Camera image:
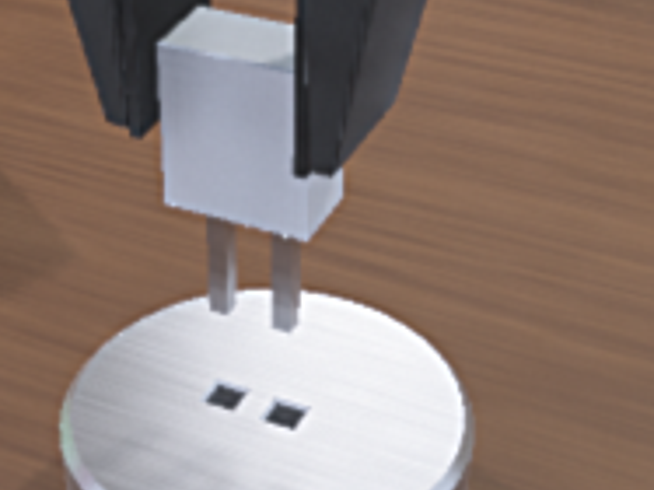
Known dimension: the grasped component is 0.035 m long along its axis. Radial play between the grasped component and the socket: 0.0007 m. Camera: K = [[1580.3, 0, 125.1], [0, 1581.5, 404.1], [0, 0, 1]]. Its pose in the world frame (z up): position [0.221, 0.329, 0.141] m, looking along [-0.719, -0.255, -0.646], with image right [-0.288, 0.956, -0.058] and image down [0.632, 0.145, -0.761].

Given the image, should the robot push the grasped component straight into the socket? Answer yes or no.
Yes. It's lined up and straight, so push it straight in.

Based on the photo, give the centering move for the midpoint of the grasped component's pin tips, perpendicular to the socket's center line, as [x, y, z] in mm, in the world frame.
[0.0, 0.0, 0.0]

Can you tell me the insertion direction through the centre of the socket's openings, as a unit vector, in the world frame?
[0.00, 0.00, -1.00]
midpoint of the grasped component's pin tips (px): x=254, y=316
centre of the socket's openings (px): x=254, y=403
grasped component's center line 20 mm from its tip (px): x=253, y=167
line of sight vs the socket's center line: 50°
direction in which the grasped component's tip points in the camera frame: [0.06, 0.76, 0.65]
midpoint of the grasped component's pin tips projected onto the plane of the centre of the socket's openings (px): x=254, y=403
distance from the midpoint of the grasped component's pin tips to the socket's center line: 0.0 mm
